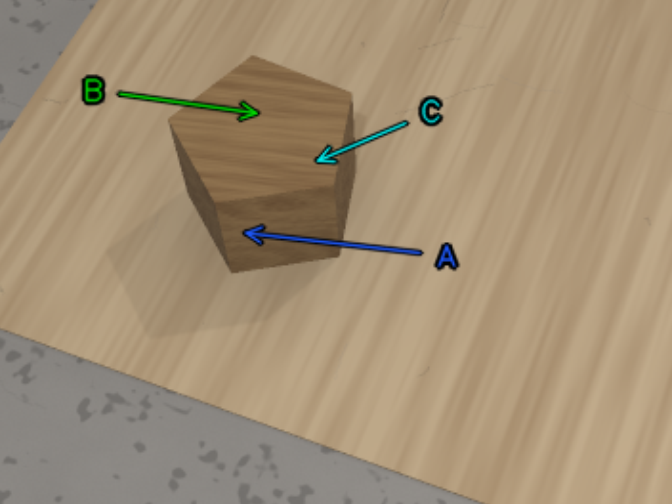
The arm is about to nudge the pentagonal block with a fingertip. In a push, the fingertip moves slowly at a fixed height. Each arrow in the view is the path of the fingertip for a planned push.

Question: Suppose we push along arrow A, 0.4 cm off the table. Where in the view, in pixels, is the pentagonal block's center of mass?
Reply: [270, 168]

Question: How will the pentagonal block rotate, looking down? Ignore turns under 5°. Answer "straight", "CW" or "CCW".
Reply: CW
